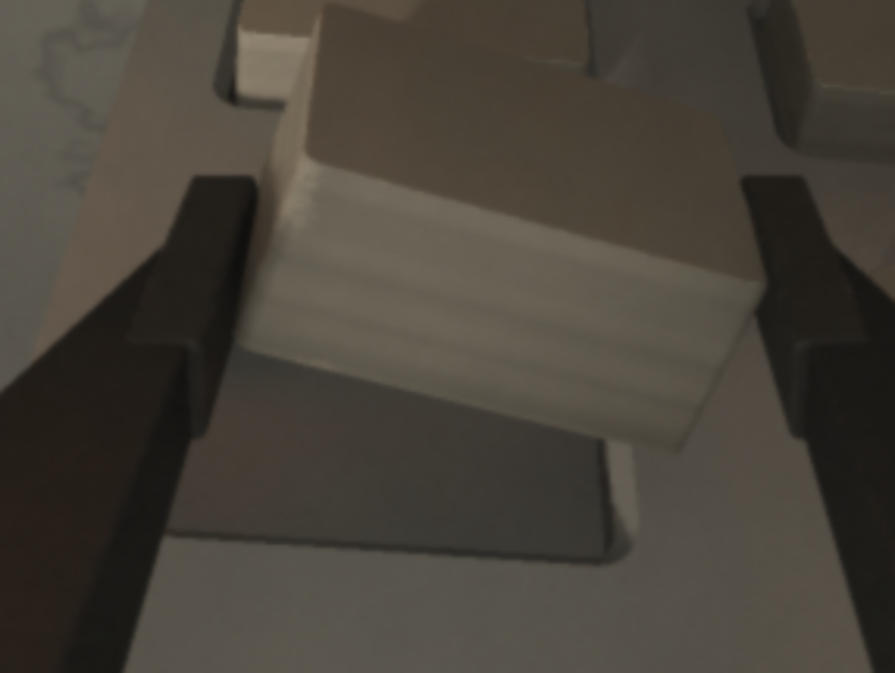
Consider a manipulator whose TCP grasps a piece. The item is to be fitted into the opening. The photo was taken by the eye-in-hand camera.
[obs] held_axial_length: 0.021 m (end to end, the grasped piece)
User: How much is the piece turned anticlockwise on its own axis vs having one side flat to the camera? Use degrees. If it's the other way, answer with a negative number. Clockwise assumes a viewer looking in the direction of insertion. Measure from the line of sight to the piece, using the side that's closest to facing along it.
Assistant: 17
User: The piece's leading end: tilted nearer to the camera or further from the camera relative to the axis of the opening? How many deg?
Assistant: Nearer, 11°
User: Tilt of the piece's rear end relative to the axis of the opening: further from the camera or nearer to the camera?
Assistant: Further
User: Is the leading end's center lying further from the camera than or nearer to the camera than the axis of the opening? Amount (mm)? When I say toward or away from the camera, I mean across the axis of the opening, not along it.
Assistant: Further, 3.6 mm
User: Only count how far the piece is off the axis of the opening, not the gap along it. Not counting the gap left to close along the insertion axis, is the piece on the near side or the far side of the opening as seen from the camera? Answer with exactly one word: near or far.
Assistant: far
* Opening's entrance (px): (387, 396)
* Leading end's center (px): (460, 302)
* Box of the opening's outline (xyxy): [131, 266, 620, 547]
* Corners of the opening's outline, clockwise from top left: (187, 266), (600, 299), (620, 547), (131, 513)
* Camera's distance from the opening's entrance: 16.0 cm
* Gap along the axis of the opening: 11.2 mm
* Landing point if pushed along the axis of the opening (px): (449, 374)
